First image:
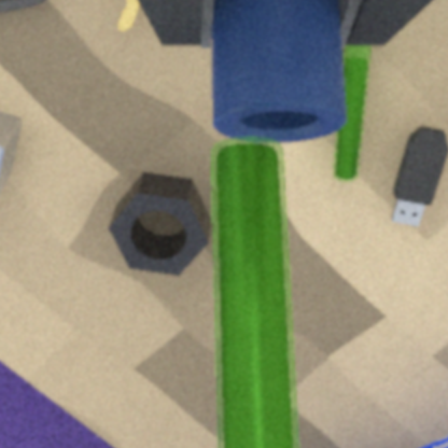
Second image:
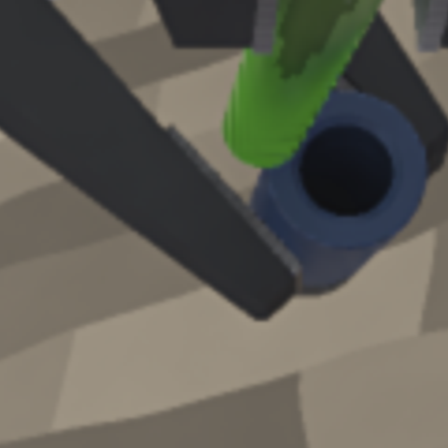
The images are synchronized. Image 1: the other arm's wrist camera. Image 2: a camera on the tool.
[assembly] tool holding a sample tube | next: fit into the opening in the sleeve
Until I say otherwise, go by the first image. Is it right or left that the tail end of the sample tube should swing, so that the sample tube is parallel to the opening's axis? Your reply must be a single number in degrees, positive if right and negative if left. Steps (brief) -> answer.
Leading end at [246, 145]
30 mm back along its center line: [254, 356]
If it were straight, that would be at [252, 356]
The difference has a component of 2.5 px right
At about 7.3 px/mm, that's 2.5 / 7.3 = 0.3 mm
Its tail end leans asin(0.3 / 30) = 1° that way, so its leading end points left
=> -1
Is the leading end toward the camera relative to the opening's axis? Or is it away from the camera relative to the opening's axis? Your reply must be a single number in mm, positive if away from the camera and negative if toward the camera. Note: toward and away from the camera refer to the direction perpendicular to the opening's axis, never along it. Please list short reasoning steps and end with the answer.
The first image: leading end at [246, 145], opening at [279, 125]
The second image: leading end at [262, 129], opening at [347, 168]
Let g be the gap along the axis, d the offset away from the first image's camera, and s the offset to the right in the first image
s ≈ -5.2 mm
In the first image it looks 2.8 mm out along the axis: 0.96 g + 0.29 d + 0.01 s = 2.8
In the second image it looks -12.2 mm across the axis (right is positive): 0.99 d + 0.17 s = -12.2
Solving: g = 6.4 mm, d = -11.4 mm
=> -11.4
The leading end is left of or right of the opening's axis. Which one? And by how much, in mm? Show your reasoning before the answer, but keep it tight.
Leading end at [246, 145], opening at [279, 125]
Gap along the axis ≈ 6.4 mm
Pushed straight in, it lands at [245, 104]
Its miss has a component of 32.8 px left
Scale that way ≈ 6.37 px/mm
Offset = 32.8 / 6.37 = 5.1 mm
=> 5.1 mm left
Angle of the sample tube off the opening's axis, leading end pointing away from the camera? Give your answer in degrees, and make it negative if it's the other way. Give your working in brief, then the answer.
If it were straight, the sample tube would be seen about 74° from end-on
It's seen about 75° from end-on
Its tail end leans 75 - 74 = 1° away from the camera, so its leading end points toward the camera
=> -1
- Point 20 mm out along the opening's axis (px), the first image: [284, 248]
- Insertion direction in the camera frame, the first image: [0.00, -0.94, 0.34]
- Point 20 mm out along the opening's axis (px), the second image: [366, 139]
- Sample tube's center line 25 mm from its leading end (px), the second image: [280, 86]
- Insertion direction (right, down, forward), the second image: [0.00, 0.22, 0.98]
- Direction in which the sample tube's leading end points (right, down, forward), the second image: [-0.02, 0.22, 0.98]
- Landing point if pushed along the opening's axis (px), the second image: [259, 138]
